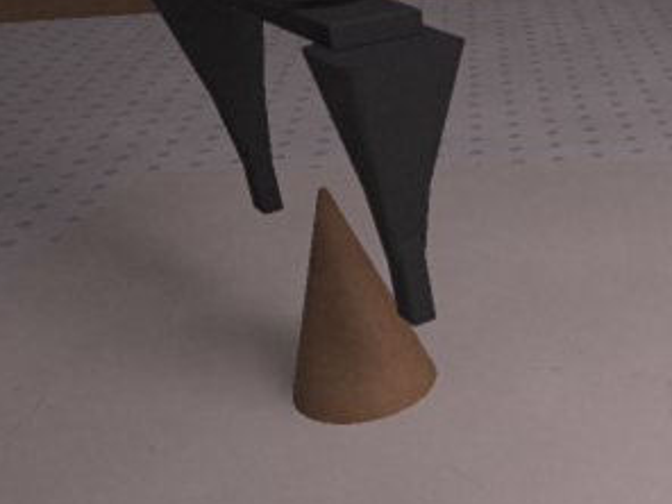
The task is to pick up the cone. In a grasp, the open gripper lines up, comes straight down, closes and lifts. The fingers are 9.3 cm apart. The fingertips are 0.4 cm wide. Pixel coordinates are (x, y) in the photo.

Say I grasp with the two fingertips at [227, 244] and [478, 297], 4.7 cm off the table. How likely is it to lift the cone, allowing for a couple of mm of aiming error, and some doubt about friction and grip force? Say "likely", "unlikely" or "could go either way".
unlikely
